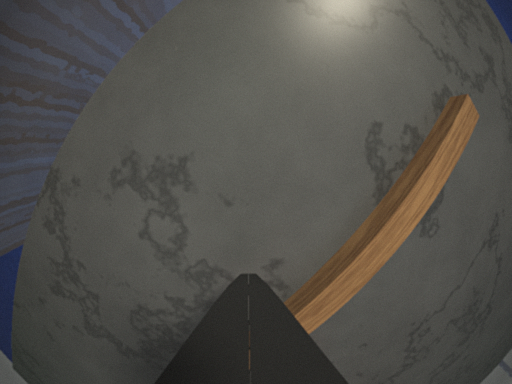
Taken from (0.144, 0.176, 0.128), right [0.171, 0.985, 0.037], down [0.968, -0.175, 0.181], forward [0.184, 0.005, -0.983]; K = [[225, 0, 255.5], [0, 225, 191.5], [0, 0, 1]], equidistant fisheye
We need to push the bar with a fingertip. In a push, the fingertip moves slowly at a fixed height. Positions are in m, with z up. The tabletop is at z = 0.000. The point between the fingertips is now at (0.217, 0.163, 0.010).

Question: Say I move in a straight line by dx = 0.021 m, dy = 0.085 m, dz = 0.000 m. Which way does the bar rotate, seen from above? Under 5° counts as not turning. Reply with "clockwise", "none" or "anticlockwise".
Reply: anticlockwise

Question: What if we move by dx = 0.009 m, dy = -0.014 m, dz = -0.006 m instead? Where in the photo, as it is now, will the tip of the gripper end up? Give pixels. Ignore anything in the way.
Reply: (229, 286)

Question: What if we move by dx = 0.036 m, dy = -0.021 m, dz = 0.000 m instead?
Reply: (227, 322)
